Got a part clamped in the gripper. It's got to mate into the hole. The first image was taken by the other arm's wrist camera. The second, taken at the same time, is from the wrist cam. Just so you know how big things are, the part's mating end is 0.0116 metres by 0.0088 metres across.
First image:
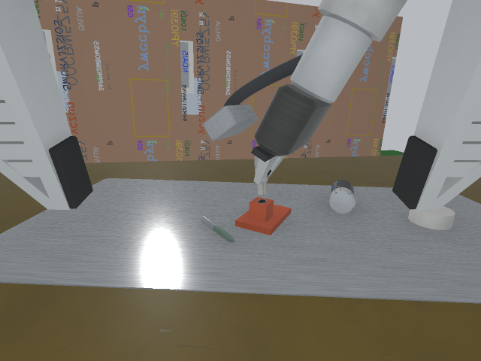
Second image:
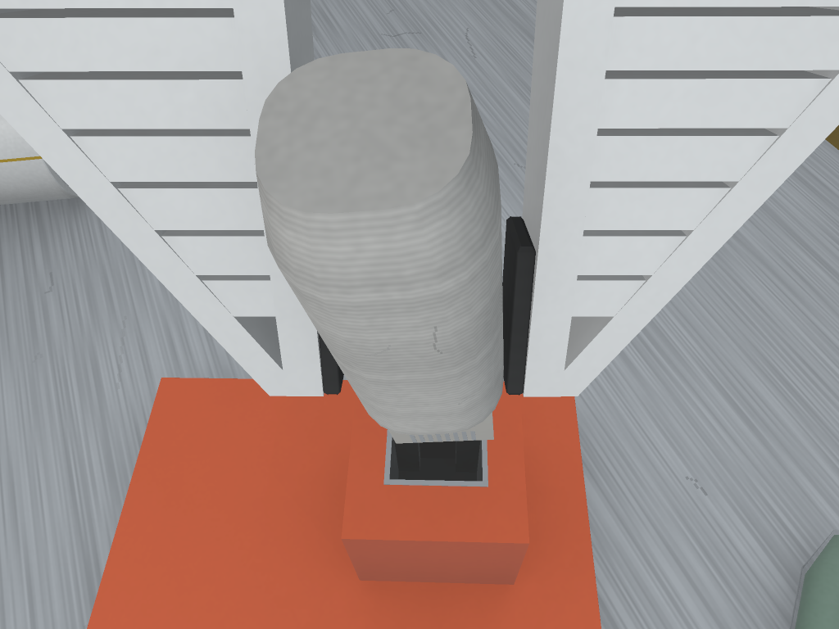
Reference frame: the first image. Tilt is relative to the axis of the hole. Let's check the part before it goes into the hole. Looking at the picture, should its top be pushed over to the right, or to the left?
Right
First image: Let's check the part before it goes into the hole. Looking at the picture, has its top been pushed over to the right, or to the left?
Left
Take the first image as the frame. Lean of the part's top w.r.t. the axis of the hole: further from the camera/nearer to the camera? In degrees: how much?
Further, 8°
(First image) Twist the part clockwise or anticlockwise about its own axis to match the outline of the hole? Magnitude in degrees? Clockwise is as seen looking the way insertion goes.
Clockwise, 2°
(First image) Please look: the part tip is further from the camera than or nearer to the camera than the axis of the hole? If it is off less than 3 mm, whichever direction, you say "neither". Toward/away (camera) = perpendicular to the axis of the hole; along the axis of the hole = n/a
neither
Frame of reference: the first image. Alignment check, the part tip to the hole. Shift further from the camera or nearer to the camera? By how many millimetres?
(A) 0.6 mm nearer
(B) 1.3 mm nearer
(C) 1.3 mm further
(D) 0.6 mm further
C
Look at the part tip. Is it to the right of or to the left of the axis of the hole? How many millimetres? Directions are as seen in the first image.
Right, 0.5 mm
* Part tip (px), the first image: (262, 194)
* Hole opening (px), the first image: (261, 201)
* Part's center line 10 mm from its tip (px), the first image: (261, 185)
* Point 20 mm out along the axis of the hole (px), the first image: (262, 185)
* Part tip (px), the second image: (444, 415)
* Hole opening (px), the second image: (436, 454)
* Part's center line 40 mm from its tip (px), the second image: (391, 229)
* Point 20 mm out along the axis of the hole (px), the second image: (434, 381)
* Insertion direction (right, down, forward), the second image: [0.03, 0.57, 0.82]
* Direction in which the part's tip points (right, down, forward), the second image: [0.12, 0.45, 0.89]
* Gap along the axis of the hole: 9.9 mm
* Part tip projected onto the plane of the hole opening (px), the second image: (444, 448)
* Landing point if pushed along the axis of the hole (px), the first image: (261, 201)
